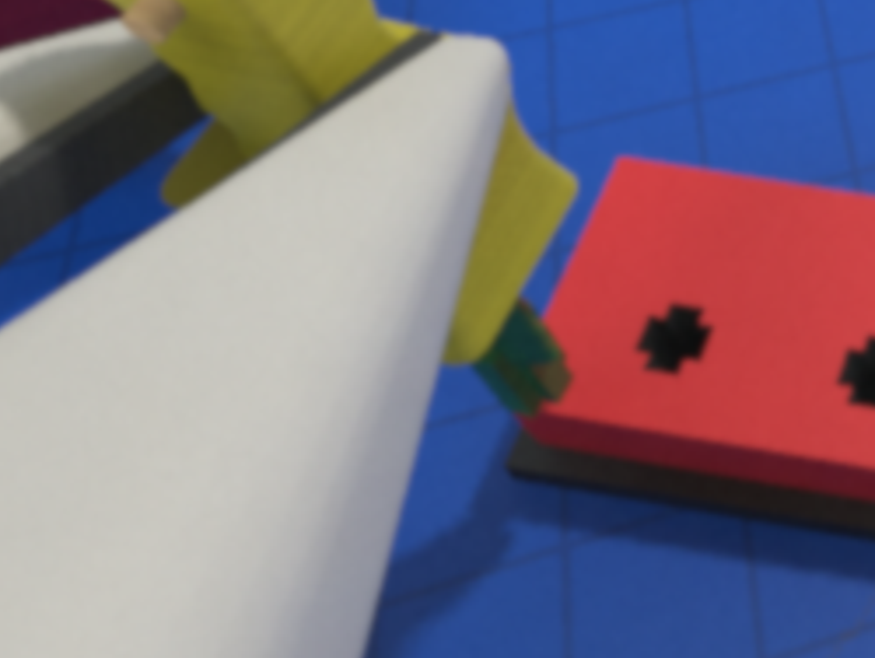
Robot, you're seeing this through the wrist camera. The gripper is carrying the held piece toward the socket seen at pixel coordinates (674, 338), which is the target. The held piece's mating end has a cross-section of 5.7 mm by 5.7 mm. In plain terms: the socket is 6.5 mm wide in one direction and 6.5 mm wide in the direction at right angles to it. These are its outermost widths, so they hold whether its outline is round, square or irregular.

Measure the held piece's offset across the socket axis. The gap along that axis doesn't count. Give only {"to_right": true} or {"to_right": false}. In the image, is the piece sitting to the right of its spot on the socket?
{"to_right": false}

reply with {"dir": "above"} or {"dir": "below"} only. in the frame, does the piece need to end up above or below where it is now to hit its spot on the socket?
{"dir": "above"}

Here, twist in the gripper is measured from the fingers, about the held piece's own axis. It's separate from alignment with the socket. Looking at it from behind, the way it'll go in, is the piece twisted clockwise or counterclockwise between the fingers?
clockwise
